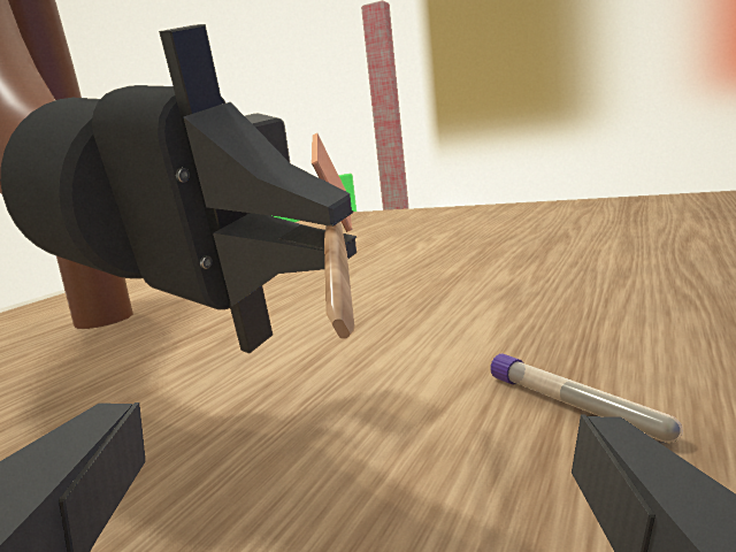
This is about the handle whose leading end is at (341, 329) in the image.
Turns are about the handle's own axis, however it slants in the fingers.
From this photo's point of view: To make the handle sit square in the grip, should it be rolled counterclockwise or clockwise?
clockwise
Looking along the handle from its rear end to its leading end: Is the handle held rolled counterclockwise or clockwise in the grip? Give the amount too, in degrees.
clockwise, 18°
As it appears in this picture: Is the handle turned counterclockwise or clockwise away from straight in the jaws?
counterclockwise
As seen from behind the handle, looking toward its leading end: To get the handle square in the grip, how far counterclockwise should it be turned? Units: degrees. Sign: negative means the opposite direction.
18
